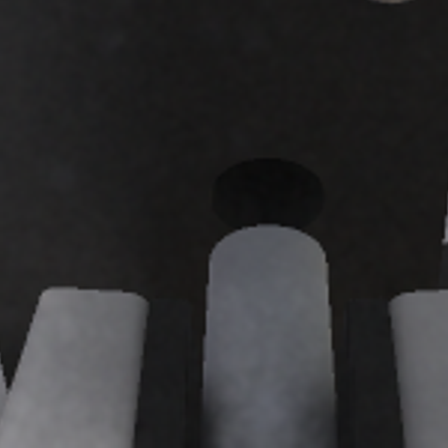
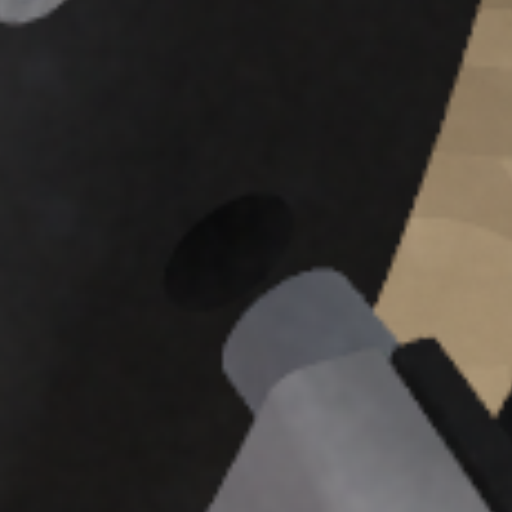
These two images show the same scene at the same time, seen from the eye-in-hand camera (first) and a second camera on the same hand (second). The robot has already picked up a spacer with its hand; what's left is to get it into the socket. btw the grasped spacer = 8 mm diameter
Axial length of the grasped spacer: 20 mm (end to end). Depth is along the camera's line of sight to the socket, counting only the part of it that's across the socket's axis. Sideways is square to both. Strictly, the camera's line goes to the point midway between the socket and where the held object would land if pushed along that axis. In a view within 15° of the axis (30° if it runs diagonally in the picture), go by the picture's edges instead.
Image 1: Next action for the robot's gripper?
It's lined up and straight, so push it straight in.

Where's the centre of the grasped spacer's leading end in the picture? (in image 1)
[267, 263]

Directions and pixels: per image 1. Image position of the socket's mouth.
[267, 198]

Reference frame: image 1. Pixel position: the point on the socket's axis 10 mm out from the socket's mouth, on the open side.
[267, 294]

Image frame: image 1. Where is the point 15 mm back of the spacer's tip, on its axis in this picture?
[268, 434]

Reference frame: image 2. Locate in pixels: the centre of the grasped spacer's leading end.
[287, 327]

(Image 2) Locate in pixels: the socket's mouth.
[229, 254]

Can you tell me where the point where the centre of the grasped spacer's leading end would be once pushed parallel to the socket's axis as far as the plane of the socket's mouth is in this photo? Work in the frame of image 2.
[230, 252]

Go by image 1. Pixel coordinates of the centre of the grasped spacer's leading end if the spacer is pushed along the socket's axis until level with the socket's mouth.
[268, 197]

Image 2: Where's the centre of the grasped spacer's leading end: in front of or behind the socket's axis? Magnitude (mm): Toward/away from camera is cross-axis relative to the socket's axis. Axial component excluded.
0 mm

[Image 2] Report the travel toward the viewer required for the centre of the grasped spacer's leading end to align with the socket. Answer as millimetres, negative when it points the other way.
0
